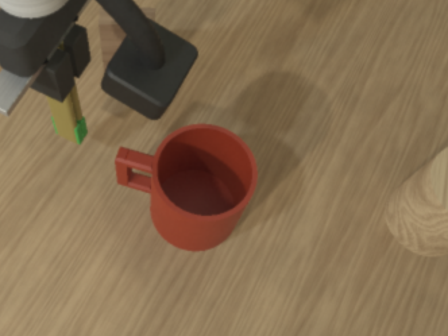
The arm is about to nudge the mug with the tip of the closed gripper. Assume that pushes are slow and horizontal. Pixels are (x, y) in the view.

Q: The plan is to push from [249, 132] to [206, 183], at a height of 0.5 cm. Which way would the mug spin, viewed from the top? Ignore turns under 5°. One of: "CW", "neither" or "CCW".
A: neither
